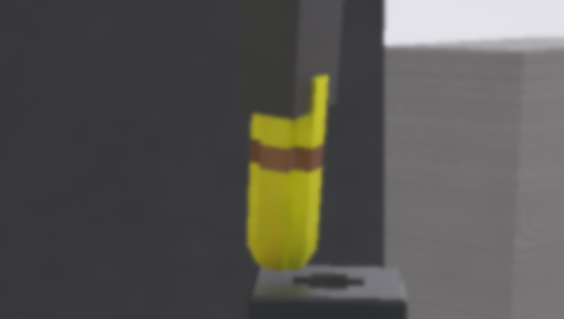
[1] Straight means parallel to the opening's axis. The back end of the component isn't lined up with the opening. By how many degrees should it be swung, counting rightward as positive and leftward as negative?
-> -3.0°

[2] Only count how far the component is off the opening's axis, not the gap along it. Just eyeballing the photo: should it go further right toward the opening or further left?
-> It should go further right.

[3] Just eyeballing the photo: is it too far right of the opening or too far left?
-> It's too far left.

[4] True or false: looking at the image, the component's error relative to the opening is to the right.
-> False

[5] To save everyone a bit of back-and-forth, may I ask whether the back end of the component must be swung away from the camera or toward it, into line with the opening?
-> Away

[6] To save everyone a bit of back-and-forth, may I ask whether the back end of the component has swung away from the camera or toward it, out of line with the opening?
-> Toward

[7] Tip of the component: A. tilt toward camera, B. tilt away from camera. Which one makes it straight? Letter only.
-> A
